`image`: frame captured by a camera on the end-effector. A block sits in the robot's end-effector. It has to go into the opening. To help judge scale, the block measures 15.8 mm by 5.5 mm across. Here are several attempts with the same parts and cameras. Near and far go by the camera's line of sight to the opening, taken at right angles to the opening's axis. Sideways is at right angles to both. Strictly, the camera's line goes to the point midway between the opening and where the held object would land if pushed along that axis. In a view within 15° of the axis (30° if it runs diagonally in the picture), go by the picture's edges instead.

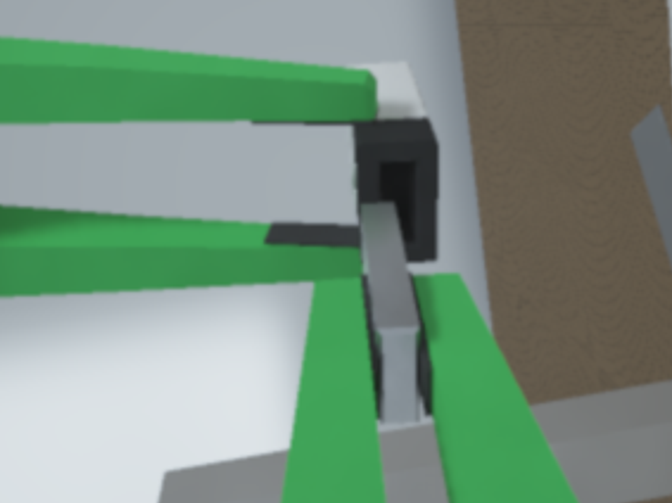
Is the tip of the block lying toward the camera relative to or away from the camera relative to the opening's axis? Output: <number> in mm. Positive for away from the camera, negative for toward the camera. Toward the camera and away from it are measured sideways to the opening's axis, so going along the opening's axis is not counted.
1.9
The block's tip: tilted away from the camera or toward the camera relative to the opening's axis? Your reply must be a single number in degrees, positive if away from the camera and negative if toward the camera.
0
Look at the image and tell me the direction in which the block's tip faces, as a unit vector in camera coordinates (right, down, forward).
[-0.01, -0.45, 0.89]
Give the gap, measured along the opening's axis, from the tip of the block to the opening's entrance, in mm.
8.2 mm

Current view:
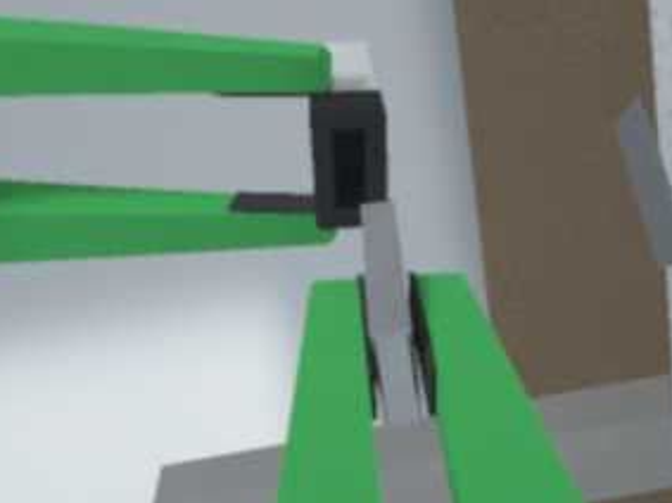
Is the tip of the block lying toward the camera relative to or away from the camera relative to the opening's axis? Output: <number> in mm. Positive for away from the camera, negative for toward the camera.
4.6
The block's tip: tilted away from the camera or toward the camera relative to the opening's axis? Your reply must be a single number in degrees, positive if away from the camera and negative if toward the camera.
-1
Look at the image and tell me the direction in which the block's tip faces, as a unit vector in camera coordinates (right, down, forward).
[0.02, -0.46, 0.89]
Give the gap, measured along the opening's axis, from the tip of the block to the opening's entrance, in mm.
18.9 mm

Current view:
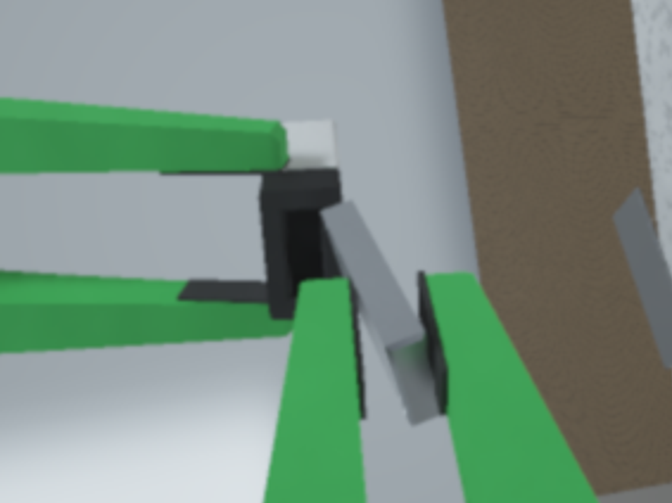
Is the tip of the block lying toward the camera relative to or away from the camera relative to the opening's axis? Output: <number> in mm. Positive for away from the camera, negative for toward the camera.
-3.5
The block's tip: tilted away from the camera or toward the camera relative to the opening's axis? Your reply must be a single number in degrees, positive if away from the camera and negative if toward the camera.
-10
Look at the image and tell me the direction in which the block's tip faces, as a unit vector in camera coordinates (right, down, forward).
[-0.23, -0.48, 0.85]
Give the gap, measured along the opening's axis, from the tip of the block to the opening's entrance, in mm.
2.1 mm

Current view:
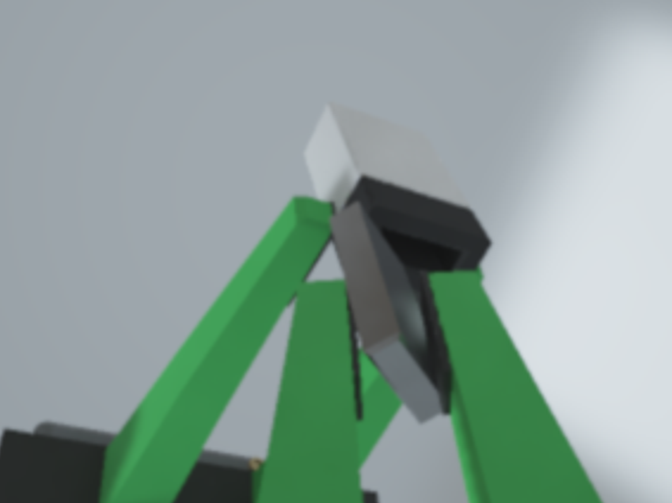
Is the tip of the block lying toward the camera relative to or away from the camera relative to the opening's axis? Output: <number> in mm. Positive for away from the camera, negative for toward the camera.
-8.9
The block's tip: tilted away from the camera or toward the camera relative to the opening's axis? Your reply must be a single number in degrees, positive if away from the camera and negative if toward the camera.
3
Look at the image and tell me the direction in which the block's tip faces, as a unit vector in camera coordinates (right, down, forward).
[-0.11, -0.47, 0.88]
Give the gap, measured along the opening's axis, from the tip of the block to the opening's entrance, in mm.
2.4 mm

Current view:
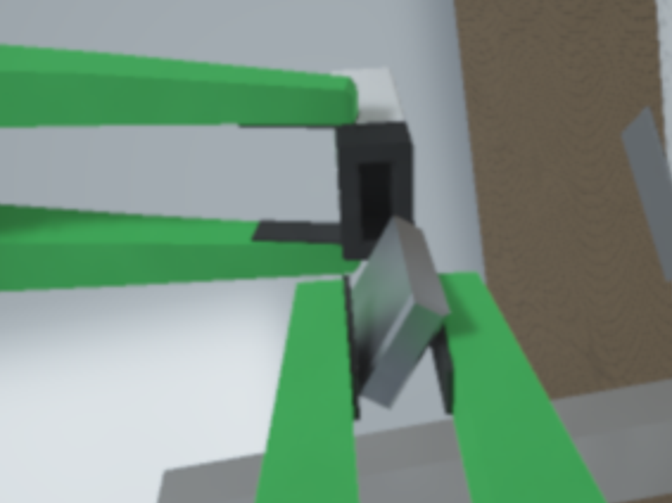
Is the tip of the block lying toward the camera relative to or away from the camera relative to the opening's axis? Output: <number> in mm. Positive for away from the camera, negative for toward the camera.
2.0
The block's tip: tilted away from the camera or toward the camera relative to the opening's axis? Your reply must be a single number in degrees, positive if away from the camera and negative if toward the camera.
12
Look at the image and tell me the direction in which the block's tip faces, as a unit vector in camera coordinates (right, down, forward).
[0.02, -0.26, 0.97]
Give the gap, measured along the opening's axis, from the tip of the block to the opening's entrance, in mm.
16.6 mm

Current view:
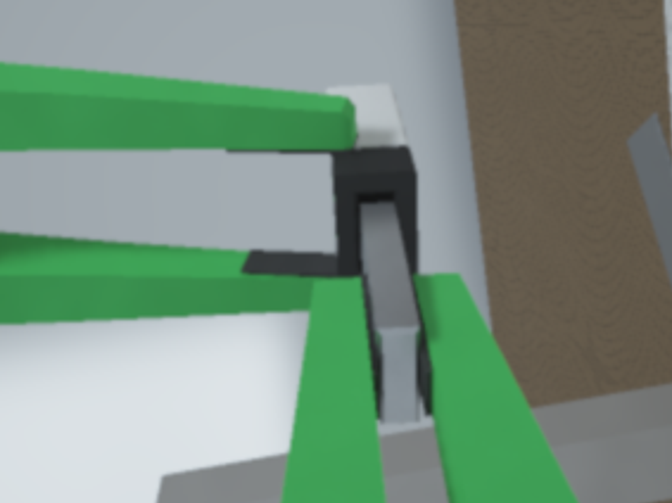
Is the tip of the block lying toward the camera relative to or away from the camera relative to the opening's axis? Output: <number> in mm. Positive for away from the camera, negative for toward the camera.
0.0
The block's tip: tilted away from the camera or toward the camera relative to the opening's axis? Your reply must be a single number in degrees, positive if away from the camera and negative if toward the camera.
0
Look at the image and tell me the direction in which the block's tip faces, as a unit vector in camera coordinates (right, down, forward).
[-0.01, -0.45, 0.89]
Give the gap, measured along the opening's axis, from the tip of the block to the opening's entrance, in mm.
1.9 mm

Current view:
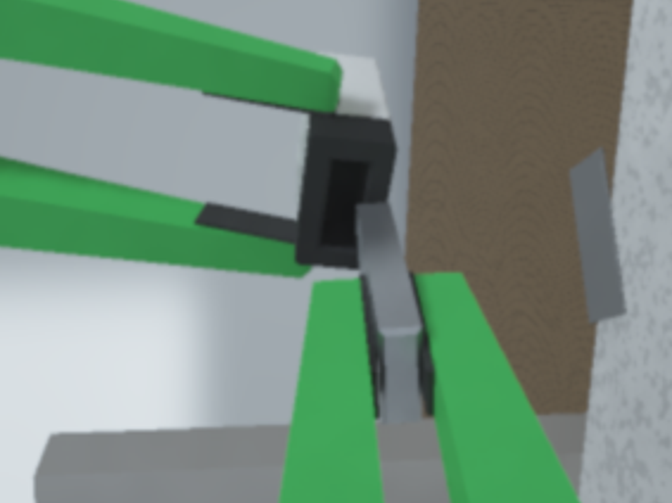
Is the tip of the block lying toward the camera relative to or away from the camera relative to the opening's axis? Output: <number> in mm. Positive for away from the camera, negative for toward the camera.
7.2
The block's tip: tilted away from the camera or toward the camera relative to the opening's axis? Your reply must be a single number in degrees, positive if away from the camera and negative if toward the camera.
1
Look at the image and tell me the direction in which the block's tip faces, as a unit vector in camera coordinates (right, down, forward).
[-0.04, -0.45, 0.89]
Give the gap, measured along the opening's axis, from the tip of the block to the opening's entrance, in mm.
0.7 mm

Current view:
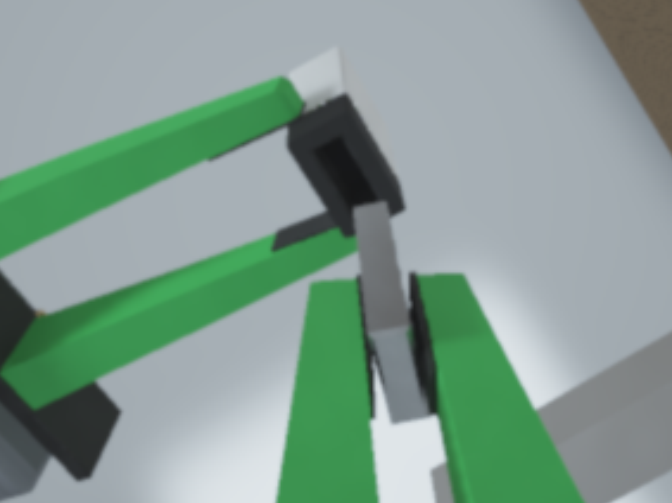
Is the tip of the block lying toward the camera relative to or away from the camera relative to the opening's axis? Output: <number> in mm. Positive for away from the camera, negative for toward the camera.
1.0
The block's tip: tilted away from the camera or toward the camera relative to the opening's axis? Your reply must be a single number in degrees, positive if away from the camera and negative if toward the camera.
0
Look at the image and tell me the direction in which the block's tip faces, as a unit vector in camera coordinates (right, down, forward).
[-0.01, -0.45, 0.89]
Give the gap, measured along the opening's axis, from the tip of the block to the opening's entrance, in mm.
24.2 mm
